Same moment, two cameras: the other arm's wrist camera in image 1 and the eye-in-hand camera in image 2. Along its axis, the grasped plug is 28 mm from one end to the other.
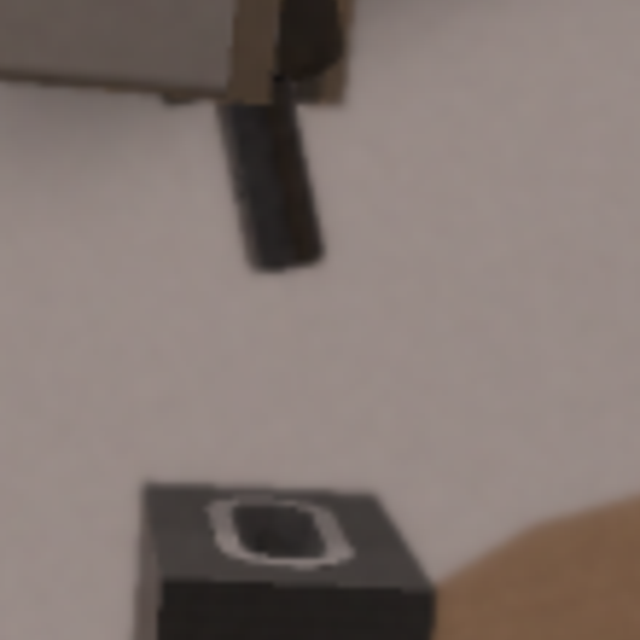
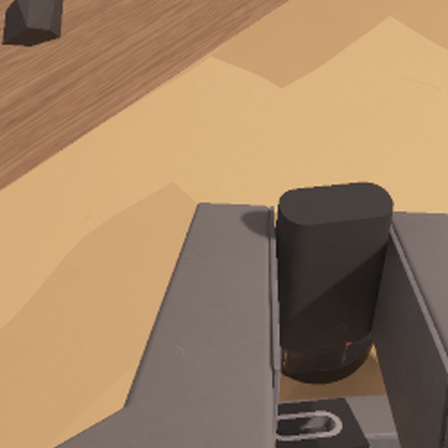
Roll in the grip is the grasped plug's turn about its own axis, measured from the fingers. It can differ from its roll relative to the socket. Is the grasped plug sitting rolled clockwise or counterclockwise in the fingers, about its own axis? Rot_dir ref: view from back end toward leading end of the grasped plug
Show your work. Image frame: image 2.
Across its leading end, its midline runs from x=284, y=368 to x=343, y=358
Square in the fingers, that would run from x=283, y=362 to x=344, y=364
So it's rolled about 14° counterclockwise
Answer: Counterclockwise

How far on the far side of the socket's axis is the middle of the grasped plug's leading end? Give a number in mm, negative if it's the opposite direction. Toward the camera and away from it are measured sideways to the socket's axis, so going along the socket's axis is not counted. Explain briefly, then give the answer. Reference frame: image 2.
Image 2: leading end at x=314, y=363, socket at x=304, y=425
Image 1: leading end at x=287, y=268, socket at x=277, y=531
Let g be the gap along the axis, d the offset away from image 2's camera, and s the offset to the right in image 2
s ≈ 0.1 mm
In image 2 it looks 7.7 mm out along the axis: 0.78 g + 0.63 d = 7.7
In image 1 it looks -0.3 mm across the axis (right is positive): 0.96 d - 0.28 s = -0.3
Solving: g = 10.1 mm, d = -0.3 mm
Answer: -0.3

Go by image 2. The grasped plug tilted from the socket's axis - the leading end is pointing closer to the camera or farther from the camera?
Farther

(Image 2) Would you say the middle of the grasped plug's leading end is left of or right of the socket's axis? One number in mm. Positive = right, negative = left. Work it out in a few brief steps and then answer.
Leading end at x=314, y=363, socket at x=304, y=425
Gap along the axis ≈ 10.1 mm
Pushed straight in, it lands at x=305, y=427
Its miss has a component of 1.0 px right
Scale that way ≈ 7.3 px/mm
Offset = 1.0 / 7.3 = 0.1 mm
Answer: 0.1
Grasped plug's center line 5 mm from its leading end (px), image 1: x=260, y=137
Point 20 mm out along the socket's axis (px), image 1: x=315, y=3
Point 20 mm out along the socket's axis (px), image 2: x=323, y=296
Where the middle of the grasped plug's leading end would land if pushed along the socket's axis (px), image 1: x=268, y=530

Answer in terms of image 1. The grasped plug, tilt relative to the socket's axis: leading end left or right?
Right

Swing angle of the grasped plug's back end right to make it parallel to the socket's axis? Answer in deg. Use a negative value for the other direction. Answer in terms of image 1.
16
